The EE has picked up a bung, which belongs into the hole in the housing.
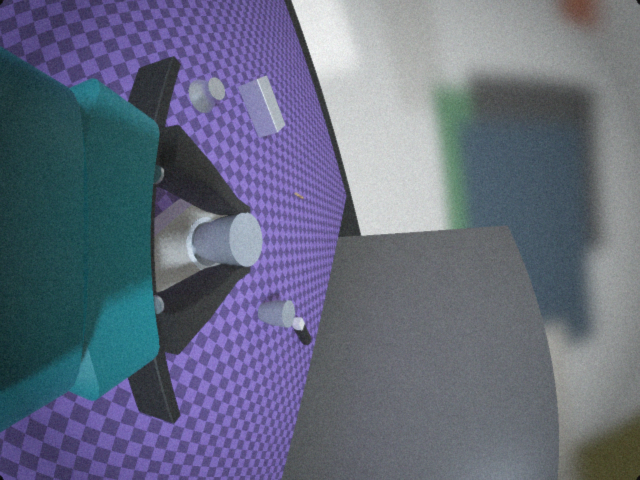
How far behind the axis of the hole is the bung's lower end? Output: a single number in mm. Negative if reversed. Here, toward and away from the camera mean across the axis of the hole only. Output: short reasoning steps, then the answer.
Leading end at (206, 241), hole at (207, 243)
Gap along the axis ≈ 4.6 mm
Pushed straight in, it lands at (202, 242)
Its miss has a component of 5.2 px toward the viewer
Scale that way ≈ 1.01 px/mm
Offset = 5.2 / 1.01 = 5.1 mm
So: -5.1

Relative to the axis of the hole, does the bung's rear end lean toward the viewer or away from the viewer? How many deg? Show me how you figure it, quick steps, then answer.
Leading end at (206, 241)
30 mm back along its center line: (240, 239)
If it were straight, that would be at (241, 238)
The difference has a component of 0.7 px toward the viewer
At about 1.01 px/mm, that's 0.7 / 1.01 = 0.7 mm
Its rear end leans asin(0.7 / 30) = 1° that way, so its leading end points away from the viewer
So: 1° toward
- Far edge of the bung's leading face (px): (218, 240)
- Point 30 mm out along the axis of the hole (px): (240, 241)
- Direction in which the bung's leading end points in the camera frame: [-0.93, 0.05, 0.36]
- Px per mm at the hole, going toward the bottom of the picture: 1.4
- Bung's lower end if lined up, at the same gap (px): (212, 243)
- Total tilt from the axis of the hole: 2°
